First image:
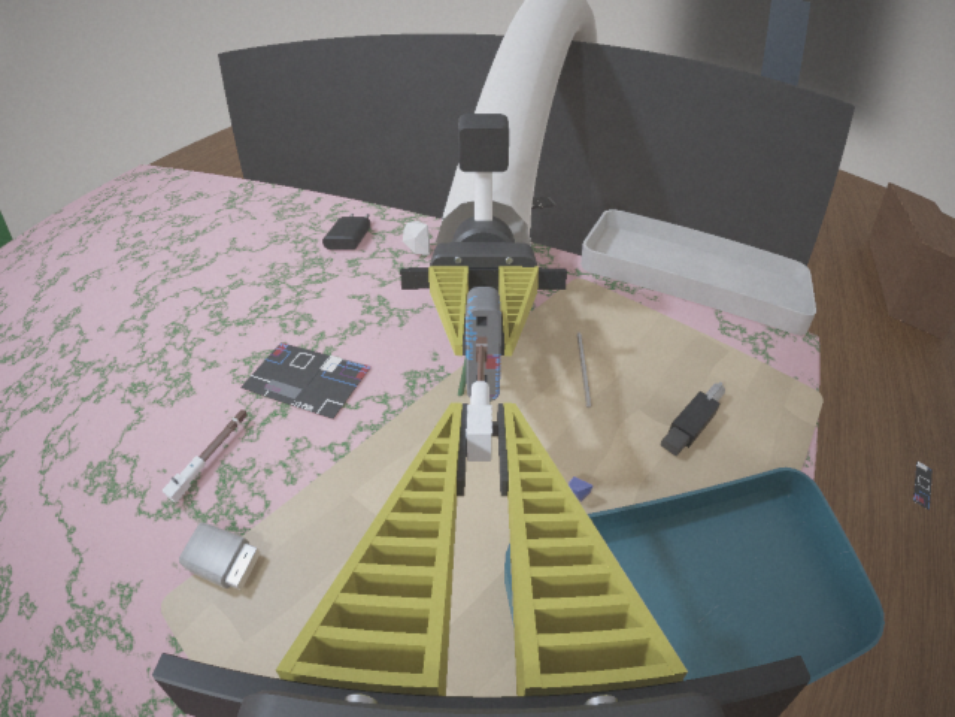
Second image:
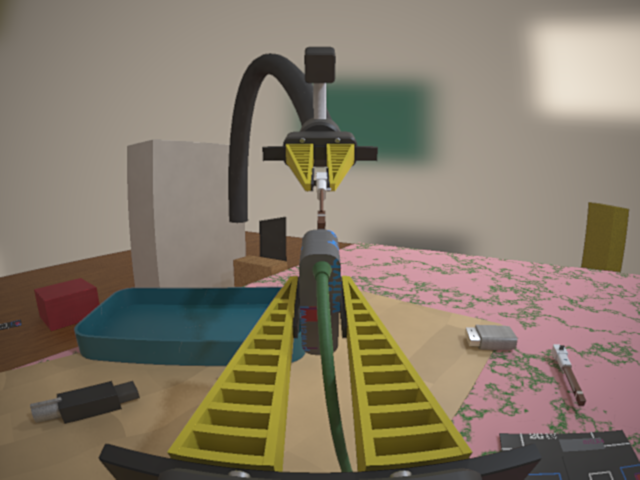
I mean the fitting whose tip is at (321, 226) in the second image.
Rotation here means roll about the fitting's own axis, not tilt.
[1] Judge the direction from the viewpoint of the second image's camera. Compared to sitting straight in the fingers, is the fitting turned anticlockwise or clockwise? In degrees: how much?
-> 0.0°

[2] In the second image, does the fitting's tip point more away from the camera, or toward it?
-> toward
